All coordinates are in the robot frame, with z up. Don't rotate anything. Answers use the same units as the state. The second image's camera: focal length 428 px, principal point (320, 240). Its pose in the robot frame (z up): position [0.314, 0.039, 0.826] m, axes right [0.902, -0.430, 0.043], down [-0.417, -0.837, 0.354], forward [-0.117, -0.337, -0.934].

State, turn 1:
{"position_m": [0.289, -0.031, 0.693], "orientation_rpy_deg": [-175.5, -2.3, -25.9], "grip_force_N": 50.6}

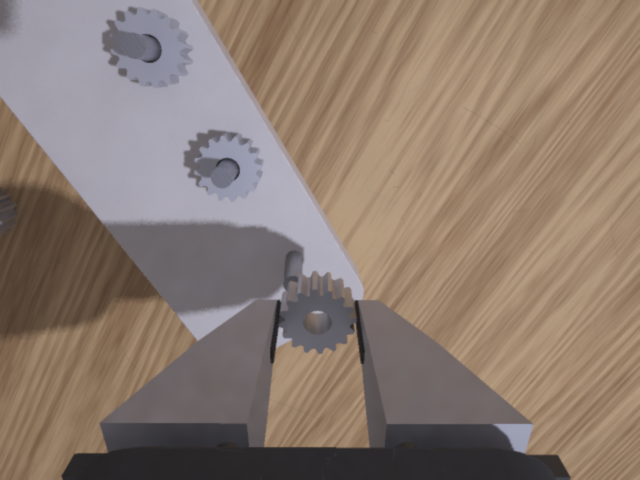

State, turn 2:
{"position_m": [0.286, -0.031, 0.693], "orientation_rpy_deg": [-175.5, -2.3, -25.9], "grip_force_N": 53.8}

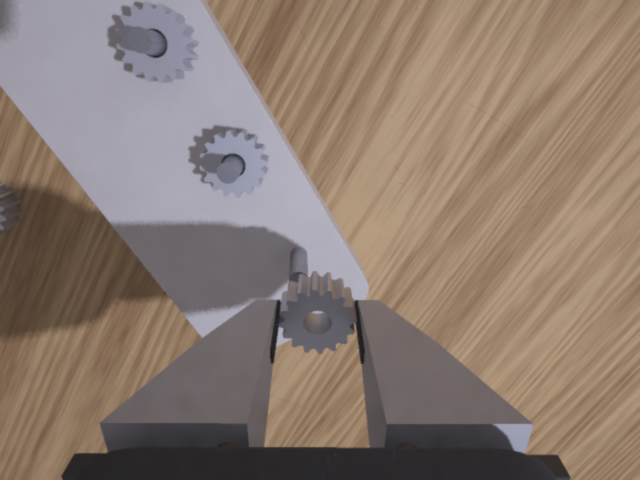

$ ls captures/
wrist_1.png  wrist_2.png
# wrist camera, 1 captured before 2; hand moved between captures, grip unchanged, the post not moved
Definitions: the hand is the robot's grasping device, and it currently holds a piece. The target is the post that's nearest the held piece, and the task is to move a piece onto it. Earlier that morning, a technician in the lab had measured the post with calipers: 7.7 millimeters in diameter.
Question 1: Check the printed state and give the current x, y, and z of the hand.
[0.286, -0.031, 0.693]
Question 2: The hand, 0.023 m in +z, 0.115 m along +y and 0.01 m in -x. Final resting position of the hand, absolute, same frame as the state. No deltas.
[0.276, 0.084, 0.716]
